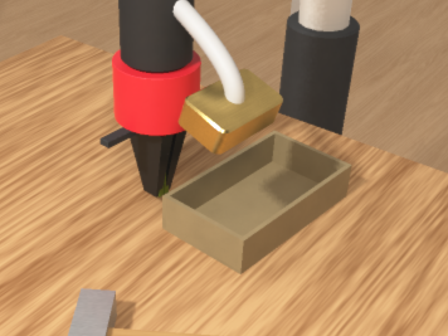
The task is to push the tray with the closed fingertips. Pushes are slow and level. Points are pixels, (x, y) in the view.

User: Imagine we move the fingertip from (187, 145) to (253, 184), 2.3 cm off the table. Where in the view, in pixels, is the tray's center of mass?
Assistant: (258, 201)

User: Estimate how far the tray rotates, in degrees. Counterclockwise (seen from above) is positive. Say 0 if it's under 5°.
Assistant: 0
